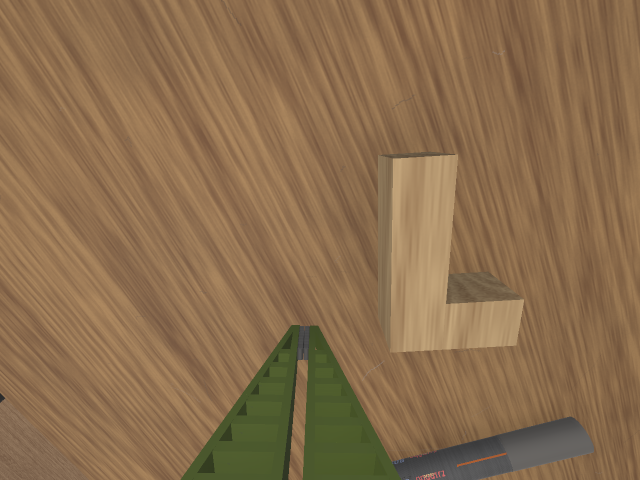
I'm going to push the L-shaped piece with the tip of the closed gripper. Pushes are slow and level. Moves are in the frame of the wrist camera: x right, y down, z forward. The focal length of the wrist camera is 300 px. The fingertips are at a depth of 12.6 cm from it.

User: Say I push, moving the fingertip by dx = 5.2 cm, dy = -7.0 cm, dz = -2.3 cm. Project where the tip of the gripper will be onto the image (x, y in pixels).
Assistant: [453, 146]

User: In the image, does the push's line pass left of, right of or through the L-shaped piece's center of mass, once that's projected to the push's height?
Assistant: Left of it

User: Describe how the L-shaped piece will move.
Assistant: It slides, and turns clockwise by about 25° (seen from above).

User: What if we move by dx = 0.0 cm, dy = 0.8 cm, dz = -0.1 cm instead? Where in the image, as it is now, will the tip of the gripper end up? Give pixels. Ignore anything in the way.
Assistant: [304, 351]

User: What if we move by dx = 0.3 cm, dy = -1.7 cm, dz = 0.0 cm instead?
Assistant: [313, 291]

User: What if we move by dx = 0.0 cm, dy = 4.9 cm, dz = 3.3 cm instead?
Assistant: [307, 405]

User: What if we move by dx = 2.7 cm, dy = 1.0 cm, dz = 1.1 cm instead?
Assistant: [365, 344]
